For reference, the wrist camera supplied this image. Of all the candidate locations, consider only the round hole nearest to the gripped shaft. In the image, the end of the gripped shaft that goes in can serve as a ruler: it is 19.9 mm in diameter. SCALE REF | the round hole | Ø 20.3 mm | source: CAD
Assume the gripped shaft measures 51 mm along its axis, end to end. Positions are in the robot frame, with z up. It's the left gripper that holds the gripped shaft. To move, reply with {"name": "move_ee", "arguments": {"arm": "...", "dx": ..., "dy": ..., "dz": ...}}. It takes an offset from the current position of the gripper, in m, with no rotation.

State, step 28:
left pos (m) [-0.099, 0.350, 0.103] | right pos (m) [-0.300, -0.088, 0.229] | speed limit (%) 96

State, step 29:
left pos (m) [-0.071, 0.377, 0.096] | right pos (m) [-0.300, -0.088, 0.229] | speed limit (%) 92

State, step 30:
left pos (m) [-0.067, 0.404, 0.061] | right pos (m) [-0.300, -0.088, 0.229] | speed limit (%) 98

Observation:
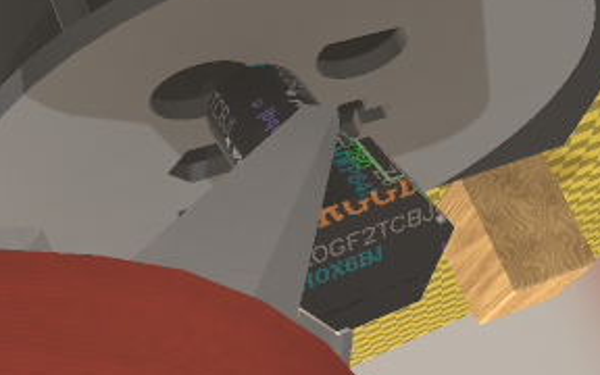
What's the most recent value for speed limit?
98%

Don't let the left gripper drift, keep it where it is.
{"name": "move_ee", "arguments": {"arm": "left", "dx": 0.000, "dy": 0.000, "dz": 0.000}}

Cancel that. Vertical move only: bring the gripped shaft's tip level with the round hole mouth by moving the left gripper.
{"name": "move_ee", "arguments": {"arm": "left", "dx": 0.000, "dy": 0.000, "dz": -0.007}}
